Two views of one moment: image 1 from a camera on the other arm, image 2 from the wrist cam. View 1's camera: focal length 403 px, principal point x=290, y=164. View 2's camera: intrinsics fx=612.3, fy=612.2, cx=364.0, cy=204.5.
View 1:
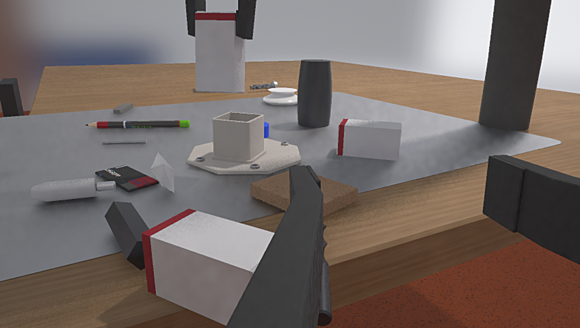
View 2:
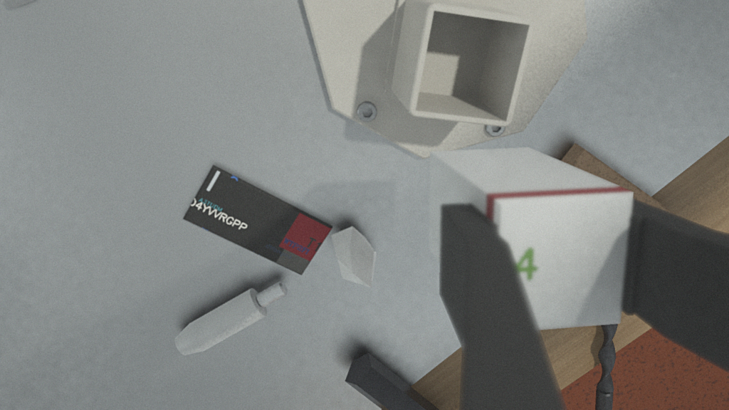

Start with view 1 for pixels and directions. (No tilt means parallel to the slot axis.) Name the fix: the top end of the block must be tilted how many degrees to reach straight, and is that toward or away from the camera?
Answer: 8 degrees toward the camera

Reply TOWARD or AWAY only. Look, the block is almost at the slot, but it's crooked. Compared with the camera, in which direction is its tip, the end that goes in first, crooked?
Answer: TOWARD

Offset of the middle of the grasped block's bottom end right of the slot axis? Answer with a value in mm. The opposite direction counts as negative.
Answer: -12.0

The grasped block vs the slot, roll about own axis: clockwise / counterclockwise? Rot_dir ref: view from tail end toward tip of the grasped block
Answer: Counterclockwise

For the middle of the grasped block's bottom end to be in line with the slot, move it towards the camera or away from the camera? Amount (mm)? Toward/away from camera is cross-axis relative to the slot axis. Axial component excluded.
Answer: Away, 26.4 mm

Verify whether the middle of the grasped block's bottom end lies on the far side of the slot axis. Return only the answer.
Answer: No

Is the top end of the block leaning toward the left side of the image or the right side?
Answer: Right side

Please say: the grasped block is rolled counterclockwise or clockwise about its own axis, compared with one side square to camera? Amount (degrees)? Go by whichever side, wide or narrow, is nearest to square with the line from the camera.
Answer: Clockwise, 19 degrees
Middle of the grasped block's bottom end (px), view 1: x=220, y=92
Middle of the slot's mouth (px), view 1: x=238, y=116
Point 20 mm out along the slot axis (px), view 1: x=238, y=90
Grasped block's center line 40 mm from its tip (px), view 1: x=221, y=30
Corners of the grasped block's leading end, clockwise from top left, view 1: x=197, y=91, x=210, y=91, x=242, y=93, x=232, y=93
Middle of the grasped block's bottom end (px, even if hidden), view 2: x=477, y=197
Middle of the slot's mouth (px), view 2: x=471, y=68
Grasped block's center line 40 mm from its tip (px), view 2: x=540, y=248
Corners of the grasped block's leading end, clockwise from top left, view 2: x=432, y=154, x=523, y=150, x=519, y=239, x=431, y=244
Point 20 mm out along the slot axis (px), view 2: x=495, y=83
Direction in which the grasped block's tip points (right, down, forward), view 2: [-0.13, -0.26, 0.96]
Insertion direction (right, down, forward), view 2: [-0.13, -0.39, 0.91]
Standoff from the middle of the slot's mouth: 22.3 mm
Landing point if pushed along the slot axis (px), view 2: x=454, y=168
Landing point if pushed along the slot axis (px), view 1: x=222, y=124
